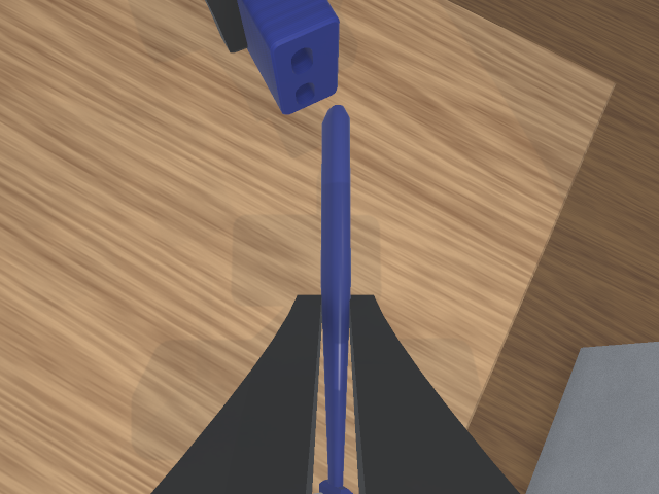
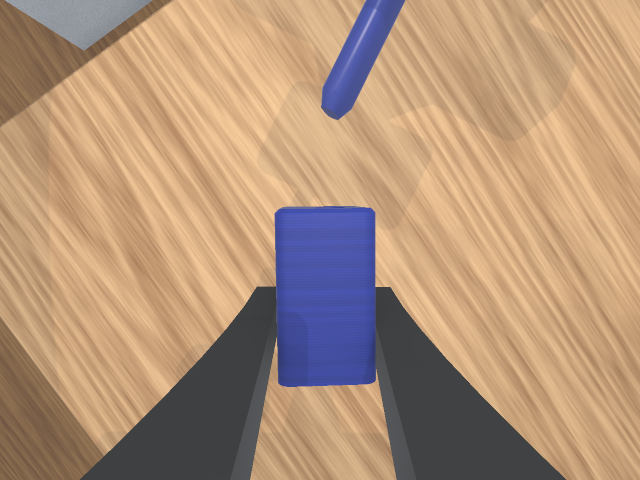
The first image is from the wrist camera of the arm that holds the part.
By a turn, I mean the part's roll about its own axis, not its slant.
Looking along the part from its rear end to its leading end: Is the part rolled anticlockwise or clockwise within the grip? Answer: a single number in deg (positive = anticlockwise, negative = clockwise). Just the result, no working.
-30
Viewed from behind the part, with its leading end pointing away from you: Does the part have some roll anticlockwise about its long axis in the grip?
No
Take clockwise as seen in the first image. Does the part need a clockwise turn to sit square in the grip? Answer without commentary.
No
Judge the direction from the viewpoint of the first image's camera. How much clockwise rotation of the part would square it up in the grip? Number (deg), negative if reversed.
-30
